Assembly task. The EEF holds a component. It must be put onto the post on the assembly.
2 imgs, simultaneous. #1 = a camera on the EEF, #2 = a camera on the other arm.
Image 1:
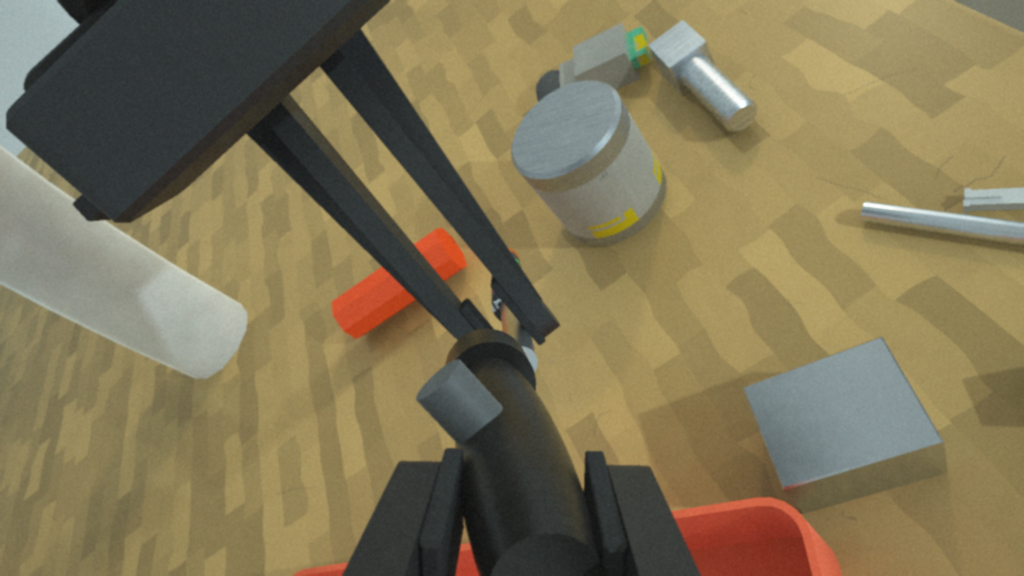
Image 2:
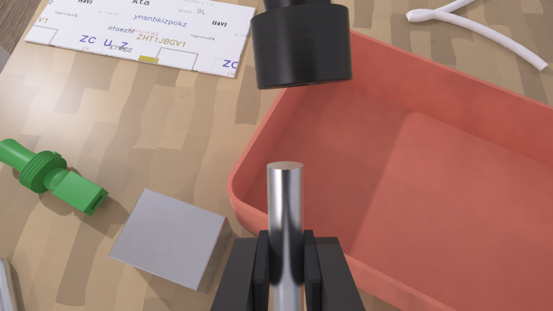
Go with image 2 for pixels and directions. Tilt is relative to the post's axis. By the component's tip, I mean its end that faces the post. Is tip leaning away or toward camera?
toward
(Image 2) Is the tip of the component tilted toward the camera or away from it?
toward
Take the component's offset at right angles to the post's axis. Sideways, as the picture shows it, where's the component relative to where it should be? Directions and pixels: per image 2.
Too far right
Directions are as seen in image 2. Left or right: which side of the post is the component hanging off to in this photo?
right
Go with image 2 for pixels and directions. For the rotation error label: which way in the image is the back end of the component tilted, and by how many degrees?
Left, 5°
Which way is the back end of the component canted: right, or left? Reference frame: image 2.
It's canted left.
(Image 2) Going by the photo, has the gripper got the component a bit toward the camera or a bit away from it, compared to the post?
A bit toward the camera, 8 mm.
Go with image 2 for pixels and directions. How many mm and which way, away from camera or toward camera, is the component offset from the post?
8 mm toward the camera.
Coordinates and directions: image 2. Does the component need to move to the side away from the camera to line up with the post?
Yes
